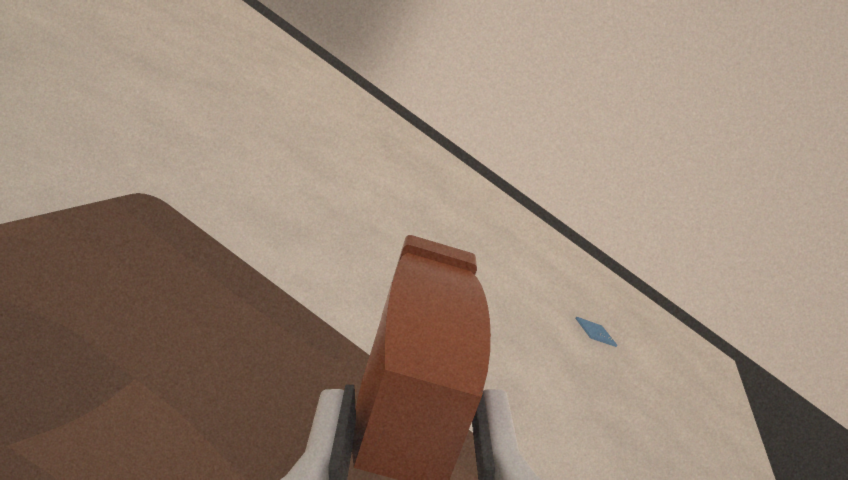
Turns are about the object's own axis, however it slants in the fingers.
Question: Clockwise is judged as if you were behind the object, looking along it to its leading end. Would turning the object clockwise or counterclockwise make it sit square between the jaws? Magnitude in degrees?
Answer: 17° counterclockwise
